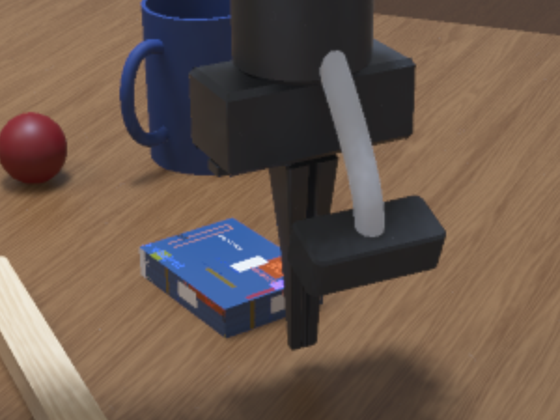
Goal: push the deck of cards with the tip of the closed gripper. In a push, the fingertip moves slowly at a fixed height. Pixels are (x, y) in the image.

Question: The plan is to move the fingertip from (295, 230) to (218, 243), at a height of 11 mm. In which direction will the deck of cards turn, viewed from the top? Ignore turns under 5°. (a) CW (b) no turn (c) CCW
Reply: c
